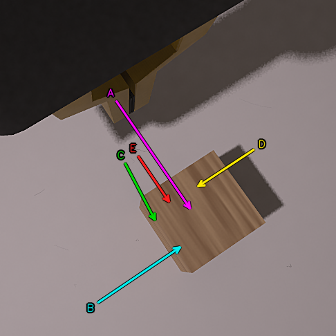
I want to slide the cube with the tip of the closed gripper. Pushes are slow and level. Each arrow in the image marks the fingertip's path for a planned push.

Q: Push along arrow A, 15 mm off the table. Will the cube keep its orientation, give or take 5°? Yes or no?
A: Yes
